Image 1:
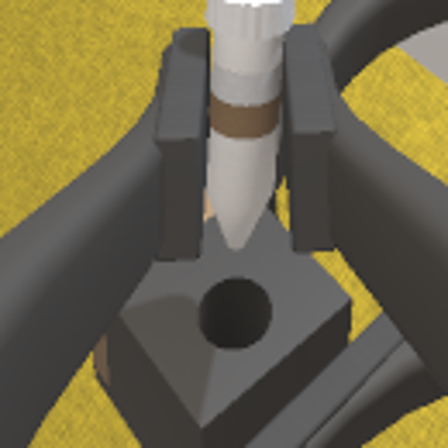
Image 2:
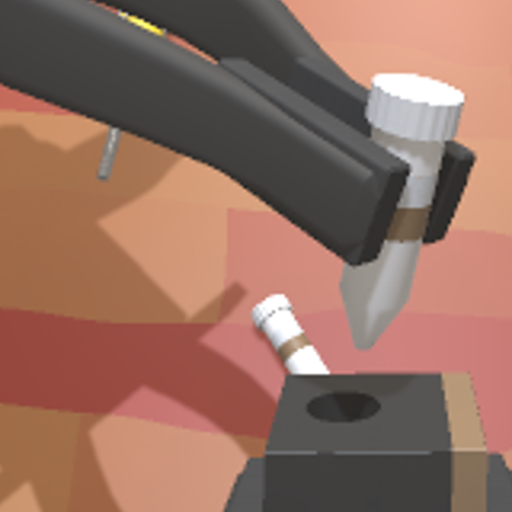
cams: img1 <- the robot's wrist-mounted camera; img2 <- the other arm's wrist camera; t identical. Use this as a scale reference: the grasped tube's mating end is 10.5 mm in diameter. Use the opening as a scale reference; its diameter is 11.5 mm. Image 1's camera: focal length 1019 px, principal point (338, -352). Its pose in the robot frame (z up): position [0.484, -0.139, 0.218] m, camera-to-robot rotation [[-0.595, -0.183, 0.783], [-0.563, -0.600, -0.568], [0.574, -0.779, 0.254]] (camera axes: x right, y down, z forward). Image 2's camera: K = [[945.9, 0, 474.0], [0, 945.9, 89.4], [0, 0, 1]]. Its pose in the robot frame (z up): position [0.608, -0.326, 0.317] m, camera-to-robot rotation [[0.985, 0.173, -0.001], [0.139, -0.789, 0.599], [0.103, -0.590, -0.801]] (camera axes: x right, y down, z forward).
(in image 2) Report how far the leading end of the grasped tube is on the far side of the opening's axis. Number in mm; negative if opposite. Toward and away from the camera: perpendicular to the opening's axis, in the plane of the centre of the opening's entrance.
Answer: -2
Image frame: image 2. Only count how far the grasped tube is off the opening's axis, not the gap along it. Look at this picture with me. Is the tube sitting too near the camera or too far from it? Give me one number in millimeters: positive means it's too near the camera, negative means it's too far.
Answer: +2 mm
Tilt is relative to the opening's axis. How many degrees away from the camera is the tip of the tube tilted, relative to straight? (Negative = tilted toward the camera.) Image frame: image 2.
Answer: 12°
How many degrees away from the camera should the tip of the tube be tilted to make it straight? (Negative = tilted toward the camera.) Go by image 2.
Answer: -12°
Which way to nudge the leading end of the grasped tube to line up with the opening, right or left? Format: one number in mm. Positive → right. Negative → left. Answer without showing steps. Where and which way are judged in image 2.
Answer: -3
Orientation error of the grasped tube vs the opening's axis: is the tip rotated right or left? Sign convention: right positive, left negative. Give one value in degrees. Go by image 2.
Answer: -10
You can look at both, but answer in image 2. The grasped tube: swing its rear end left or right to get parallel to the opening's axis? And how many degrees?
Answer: 10° left
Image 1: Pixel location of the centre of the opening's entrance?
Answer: (235, 312)
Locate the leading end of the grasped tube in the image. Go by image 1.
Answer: (236, 243)
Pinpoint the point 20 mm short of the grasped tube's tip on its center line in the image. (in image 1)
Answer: (243, 120)
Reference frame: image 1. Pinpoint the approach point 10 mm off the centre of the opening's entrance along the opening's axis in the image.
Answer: (235, 266)
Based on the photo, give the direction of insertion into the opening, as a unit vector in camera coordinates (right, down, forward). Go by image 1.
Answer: [-0.04, 0.93, 0.37]
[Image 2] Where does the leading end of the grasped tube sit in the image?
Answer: (362, 346)
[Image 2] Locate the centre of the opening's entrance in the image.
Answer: (343, 406)
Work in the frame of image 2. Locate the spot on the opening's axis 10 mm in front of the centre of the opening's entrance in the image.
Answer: (344, 343)
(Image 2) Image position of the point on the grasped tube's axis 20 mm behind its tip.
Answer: (388, 226)
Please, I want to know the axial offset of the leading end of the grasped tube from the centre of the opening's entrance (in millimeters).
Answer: 10
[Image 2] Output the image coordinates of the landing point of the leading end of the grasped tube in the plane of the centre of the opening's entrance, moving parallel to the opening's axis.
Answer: (360, 412)
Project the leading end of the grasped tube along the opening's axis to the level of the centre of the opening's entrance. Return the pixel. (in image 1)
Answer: (235, 290)
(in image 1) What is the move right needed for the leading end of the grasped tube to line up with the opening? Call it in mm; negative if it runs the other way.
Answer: 0
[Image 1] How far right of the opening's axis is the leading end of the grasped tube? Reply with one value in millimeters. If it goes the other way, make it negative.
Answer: 0
